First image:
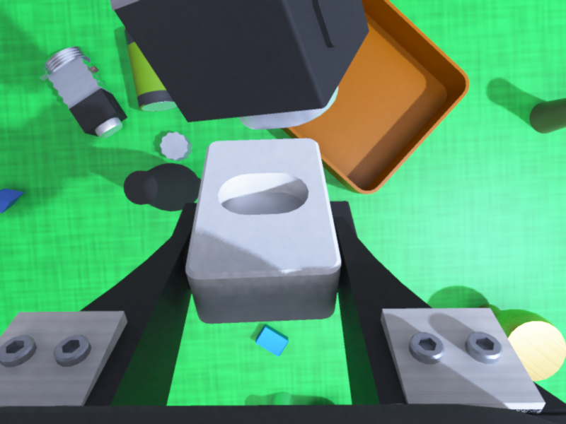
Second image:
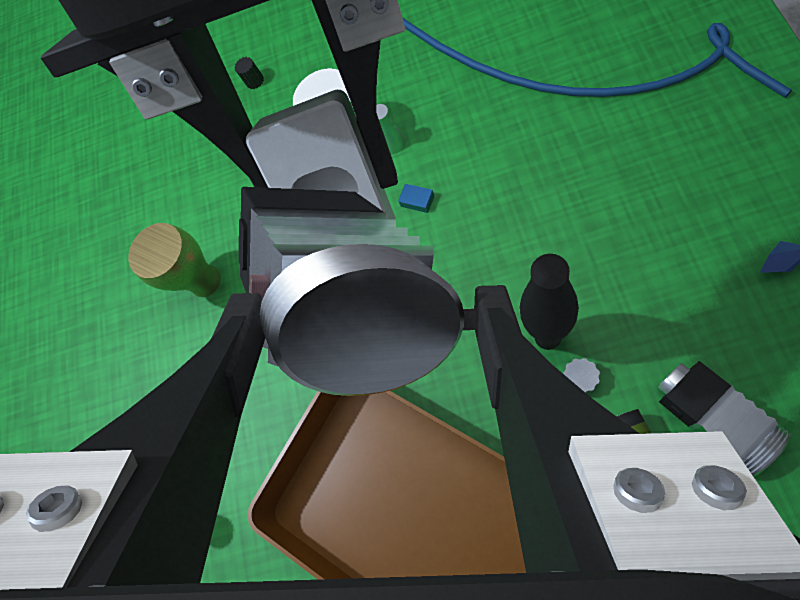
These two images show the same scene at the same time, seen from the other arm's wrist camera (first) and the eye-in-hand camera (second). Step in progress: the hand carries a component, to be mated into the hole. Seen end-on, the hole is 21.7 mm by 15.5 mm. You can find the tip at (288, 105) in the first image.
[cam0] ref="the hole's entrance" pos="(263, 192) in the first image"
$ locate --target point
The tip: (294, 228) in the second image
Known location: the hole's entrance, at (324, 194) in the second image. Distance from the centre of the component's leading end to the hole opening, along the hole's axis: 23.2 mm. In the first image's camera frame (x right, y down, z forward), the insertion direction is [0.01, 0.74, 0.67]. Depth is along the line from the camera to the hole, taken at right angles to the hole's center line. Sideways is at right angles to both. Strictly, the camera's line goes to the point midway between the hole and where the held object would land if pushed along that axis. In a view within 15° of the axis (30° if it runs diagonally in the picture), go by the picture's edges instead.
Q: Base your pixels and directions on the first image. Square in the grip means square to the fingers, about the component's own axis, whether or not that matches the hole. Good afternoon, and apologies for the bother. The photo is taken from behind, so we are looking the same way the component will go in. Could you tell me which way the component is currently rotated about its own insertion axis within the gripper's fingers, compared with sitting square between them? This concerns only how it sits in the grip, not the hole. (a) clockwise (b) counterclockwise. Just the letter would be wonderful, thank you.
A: a
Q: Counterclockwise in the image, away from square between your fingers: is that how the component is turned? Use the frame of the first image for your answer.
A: No
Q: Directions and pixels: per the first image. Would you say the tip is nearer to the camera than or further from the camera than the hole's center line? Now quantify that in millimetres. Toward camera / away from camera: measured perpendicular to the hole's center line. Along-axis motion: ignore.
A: 1 mm nearer
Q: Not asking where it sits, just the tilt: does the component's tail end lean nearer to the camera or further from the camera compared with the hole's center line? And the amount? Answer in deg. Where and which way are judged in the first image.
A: 1° nearer
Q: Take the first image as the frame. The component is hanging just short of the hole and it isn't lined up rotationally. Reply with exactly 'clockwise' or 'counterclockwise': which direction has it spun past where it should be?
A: clockwise
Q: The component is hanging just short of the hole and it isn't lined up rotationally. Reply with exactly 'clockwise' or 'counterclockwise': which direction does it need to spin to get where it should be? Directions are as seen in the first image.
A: counterclockwise
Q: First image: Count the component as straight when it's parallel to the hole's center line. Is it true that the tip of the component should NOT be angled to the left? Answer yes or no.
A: no
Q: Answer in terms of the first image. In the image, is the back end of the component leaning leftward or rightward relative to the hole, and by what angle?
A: Leftward, 22°
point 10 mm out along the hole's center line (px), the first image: (261, 158)
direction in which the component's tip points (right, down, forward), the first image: [0.38, 0.67, 0.64]
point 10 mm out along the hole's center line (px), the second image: (320, 206)
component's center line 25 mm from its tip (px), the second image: (315, 255)
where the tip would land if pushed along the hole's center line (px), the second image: (305, 197)
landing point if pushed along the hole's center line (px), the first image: (288, 195)
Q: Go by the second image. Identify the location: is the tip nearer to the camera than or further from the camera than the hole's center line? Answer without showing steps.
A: further
